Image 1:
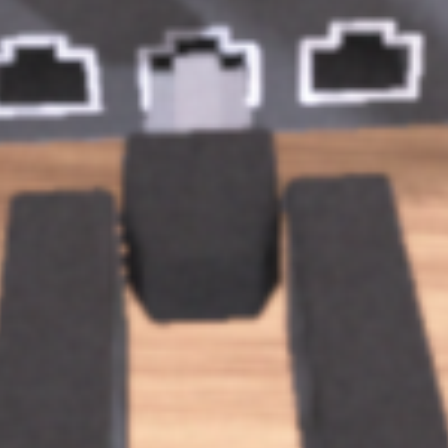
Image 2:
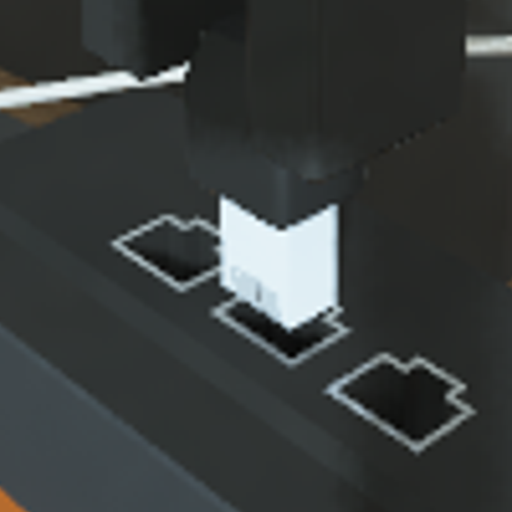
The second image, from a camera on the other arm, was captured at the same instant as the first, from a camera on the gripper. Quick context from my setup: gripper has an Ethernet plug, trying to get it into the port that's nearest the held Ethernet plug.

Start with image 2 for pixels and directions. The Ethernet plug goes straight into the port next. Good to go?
Yes. It's lined up and straight, so push it straight in.
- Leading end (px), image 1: (198, 93)
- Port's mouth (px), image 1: (199, 76)
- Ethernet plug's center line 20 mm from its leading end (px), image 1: (201, 201)
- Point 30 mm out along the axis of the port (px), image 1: (203, 241)
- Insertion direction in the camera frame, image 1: [0.00, -0.64, 0.77]
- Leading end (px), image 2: (278, 296)
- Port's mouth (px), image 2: (280, 321)
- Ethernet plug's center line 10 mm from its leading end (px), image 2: (277, 221)
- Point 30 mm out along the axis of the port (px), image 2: (275, 91)
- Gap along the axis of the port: 0.35 cm
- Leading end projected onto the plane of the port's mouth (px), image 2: (279, 321)
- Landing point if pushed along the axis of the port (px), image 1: (197, 76)
